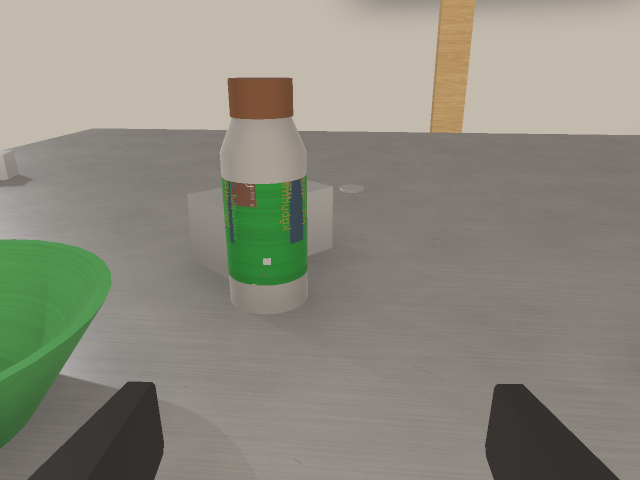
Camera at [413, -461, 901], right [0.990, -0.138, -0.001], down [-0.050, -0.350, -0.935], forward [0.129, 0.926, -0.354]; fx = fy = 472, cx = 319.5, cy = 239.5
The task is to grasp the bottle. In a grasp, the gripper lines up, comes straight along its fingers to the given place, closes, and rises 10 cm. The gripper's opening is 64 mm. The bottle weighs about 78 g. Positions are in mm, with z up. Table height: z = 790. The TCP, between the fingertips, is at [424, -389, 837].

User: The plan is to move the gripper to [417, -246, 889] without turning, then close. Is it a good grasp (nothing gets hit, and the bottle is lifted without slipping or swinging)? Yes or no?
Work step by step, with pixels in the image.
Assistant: Open fingertips: [185, 92] and [333, 92]
Their height above the table: 99 mm
Way in: clear.
The fingers overlap it by 12 mm from their tips.
Width at the pads: 27 mm
Once gripped, the pads press on it about 10° from head-on.
Weight: about 78 g
Center of mass: [265, 206]
The pads can hold that.
Answer: Yes
